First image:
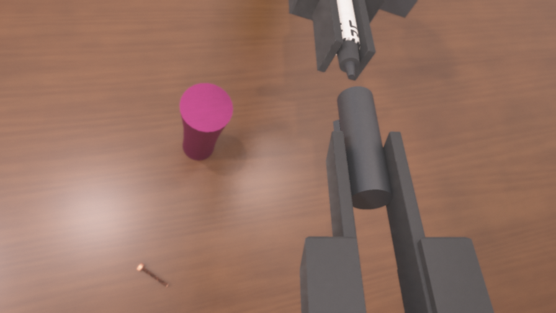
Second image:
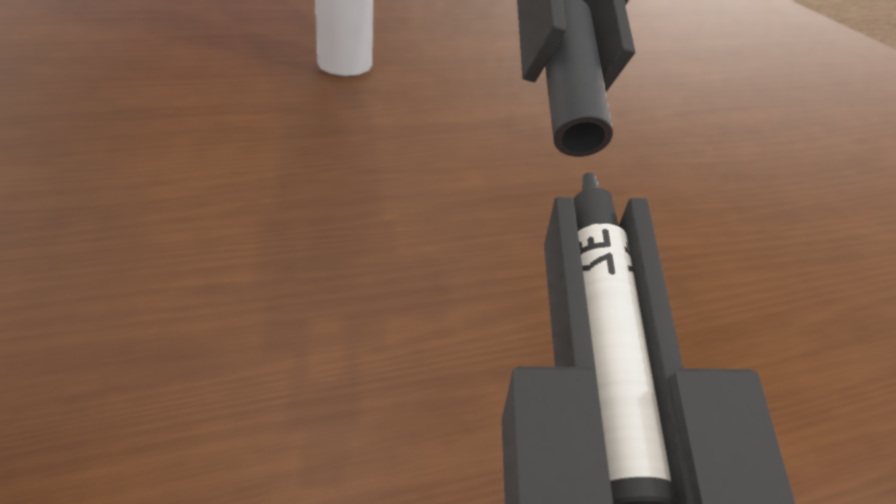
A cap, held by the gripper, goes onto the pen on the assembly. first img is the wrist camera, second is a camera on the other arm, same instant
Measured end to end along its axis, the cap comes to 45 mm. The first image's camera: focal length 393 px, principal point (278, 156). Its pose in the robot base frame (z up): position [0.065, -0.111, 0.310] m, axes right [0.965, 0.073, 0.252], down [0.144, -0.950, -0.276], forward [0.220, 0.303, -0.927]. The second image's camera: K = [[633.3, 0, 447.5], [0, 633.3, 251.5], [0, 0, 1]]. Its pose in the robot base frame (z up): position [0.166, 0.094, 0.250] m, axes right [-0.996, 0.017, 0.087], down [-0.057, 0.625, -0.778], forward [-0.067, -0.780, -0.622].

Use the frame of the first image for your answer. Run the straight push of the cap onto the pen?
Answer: Yes. It's lined up and straight, so slide it straight on.
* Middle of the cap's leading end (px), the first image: (354, 98)
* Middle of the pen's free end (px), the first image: (351, 76)
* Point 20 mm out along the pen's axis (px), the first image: (357, 114)
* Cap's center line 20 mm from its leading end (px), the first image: (361, 138)
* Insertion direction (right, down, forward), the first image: [-0.01, -0.82, 0.57]
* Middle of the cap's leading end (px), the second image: (583, 137)
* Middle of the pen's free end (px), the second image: (588, 176)
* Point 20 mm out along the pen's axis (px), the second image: (579, 114)
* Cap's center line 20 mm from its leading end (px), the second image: (574, 80)
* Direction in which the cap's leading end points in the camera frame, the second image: [-0.01, 0.83, -0.56]
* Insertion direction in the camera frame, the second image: [-0.01, 0.83, -0.56]
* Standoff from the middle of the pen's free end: 12 mm
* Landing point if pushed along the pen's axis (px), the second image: (589, 176)
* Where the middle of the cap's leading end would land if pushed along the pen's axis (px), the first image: (351, 76)
